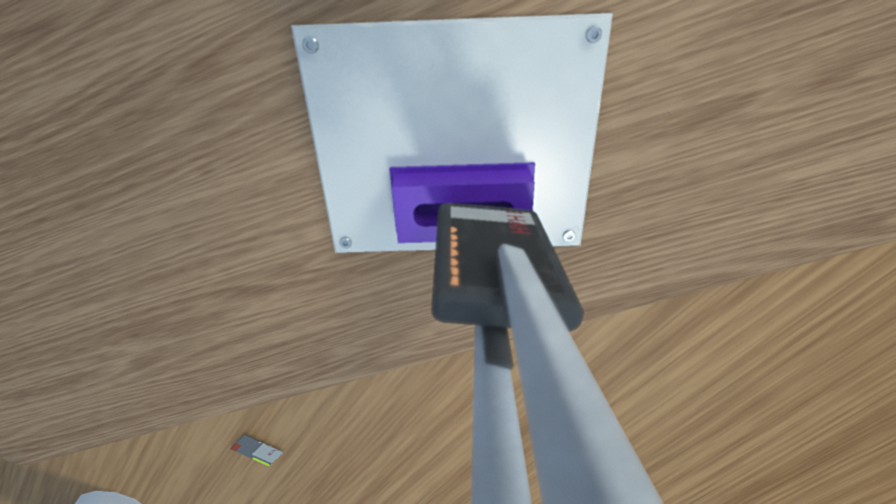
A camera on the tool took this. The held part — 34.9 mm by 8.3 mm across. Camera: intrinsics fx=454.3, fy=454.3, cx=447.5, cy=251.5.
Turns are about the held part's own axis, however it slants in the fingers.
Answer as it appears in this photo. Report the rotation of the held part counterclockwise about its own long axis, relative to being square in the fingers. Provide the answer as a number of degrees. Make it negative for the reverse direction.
14

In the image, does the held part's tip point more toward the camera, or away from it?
Away
